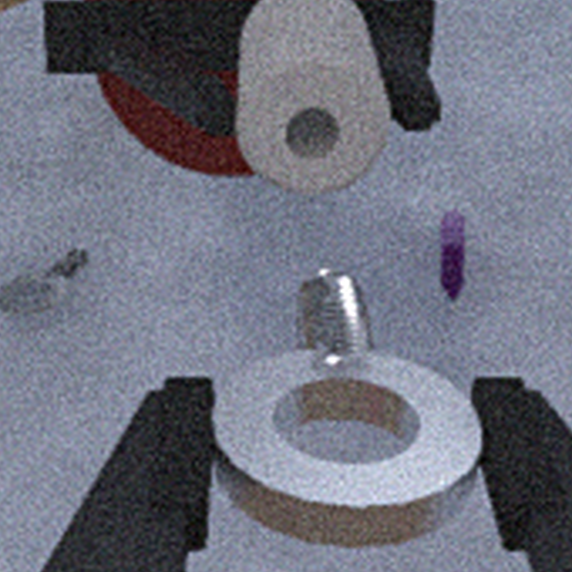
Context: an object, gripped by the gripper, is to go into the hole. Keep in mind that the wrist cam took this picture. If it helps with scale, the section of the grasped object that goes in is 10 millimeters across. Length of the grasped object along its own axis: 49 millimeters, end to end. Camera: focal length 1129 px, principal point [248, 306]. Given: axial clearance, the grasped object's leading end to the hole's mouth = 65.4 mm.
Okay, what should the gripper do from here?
It's lined up and straight, so push it straight in.

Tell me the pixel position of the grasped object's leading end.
[329, 298]

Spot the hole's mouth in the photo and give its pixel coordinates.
[312, 133]

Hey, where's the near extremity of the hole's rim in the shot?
[309, 107]

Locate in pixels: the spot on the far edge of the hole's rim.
[315, 158]

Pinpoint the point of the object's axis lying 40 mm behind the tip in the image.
[348, 472]

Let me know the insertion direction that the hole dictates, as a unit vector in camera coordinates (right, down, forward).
[0.01, -0.49, 0.87]

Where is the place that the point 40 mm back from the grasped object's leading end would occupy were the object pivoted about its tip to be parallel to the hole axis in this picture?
[348, 472]

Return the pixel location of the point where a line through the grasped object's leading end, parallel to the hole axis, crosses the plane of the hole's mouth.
[312, 132]

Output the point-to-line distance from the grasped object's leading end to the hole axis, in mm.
0.2 mm
